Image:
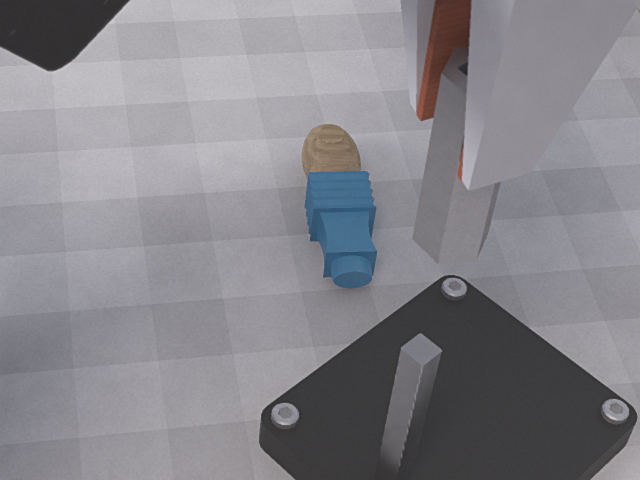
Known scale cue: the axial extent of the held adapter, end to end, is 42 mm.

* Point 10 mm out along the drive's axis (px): [428, 318]
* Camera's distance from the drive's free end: 27.9 cm
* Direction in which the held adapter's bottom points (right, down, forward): [-0.06, 0.65, 0.76]
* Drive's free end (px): [421, 349]
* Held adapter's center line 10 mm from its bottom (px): [457, 202]
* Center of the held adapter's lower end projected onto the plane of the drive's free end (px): [424, 350]
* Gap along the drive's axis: 34 mm

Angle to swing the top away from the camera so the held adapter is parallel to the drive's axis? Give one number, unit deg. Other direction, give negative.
3

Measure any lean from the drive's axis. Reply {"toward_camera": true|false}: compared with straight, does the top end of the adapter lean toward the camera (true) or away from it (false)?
{"toward_camera": true}

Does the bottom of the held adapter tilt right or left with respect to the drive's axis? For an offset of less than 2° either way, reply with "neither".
neither
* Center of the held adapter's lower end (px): [450, 237]

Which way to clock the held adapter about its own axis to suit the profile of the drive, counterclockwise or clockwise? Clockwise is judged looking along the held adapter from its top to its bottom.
Counterclockwise

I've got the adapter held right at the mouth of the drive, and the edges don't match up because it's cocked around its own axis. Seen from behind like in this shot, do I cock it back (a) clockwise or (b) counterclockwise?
b
